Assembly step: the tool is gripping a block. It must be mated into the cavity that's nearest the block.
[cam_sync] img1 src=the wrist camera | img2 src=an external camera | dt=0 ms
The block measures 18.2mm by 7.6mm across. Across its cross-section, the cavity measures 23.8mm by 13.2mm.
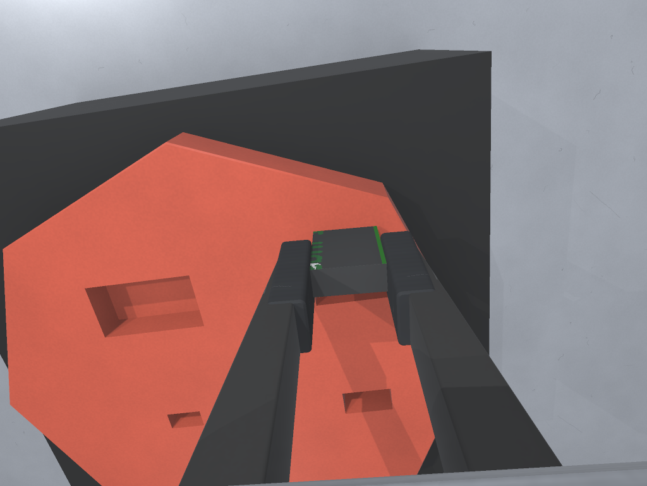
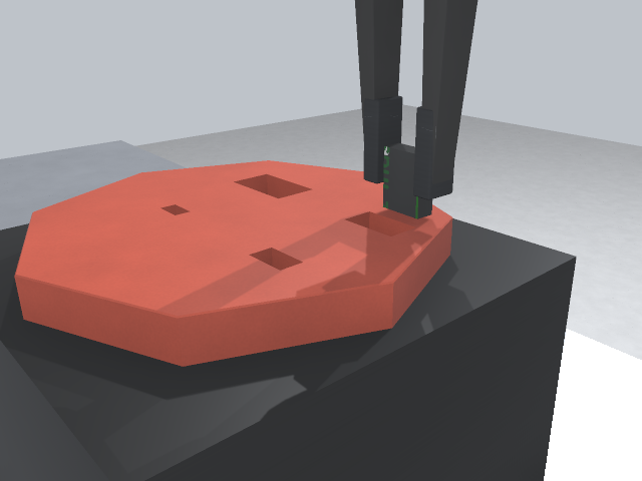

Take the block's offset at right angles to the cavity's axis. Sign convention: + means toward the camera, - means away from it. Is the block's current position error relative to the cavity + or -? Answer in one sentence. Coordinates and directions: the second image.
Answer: The error is -.
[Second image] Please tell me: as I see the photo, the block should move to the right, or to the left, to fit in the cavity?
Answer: To the left
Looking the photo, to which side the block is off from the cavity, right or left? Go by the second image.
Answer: Right
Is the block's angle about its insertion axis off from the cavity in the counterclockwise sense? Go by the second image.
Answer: No.
